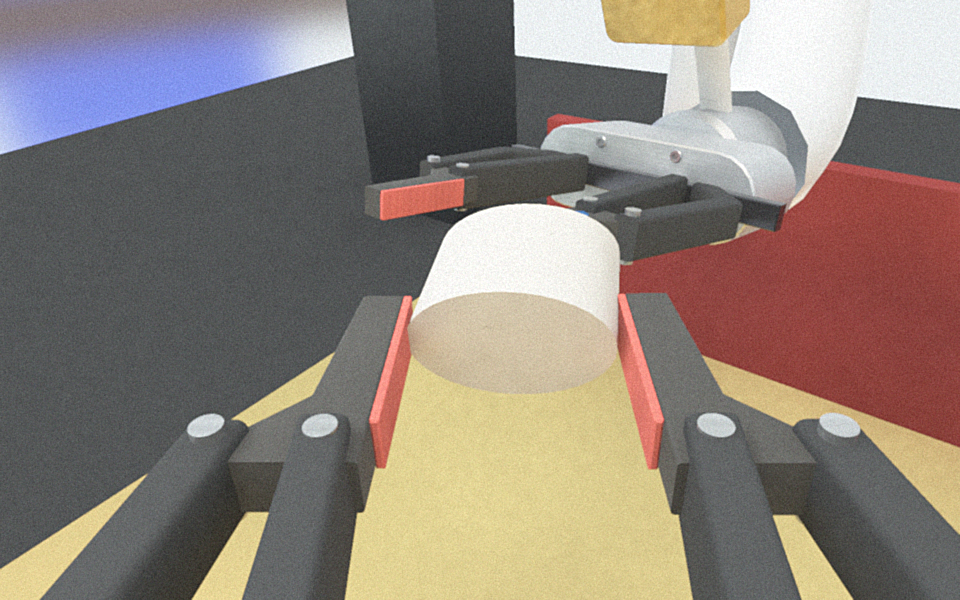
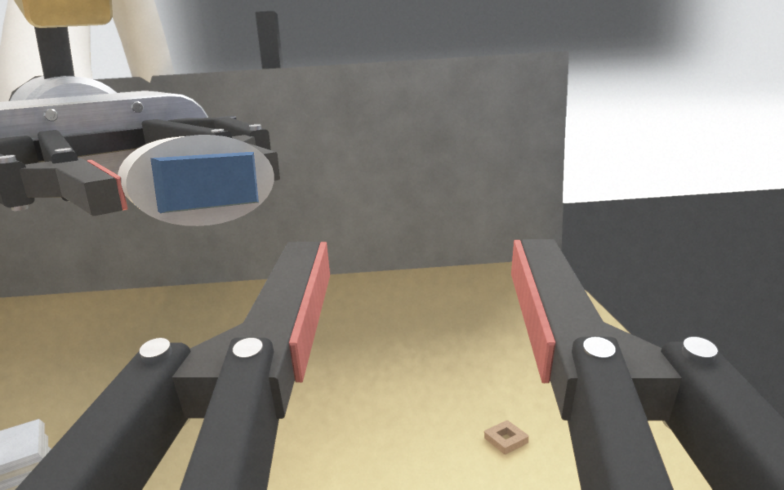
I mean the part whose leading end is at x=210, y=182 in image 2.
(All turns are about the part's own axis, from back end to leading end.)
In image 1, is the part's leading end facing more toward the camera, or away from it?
away
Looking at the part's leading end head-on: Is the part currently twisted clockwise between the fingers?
yes
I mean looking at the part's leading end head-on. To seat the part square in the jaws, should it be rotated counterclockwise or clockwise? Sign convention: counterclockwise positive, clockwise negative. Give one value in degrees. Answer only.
5
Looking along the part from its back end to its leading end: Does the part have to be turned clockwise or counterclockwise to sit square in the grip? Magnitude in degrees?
clockwise, 5°
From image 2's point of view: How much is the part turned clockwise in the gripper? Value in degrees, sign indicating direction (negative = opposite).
5
